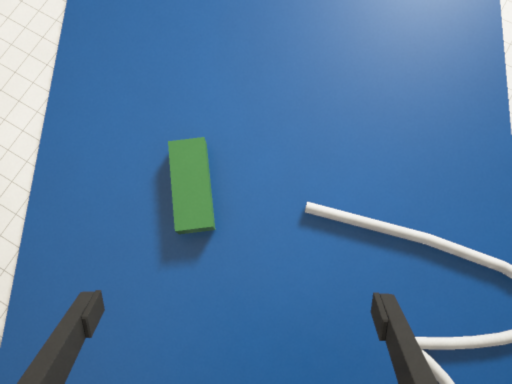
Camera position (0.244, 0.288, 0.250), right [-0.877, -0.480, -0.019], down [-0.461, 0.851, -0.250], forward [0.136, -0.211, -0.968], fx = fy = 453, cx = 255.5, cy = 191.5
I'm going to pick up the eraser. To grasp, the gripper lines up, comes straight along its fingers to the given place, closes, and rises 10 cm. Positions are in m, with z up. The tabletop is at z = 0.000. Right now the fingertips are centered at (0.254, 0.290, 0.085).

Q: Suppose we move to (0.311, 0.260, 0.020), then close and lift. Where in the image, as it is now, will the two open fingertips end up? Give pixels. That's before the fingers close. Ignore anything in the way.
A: (88, 196) and (268, 197)

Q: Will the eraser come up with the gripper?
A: No
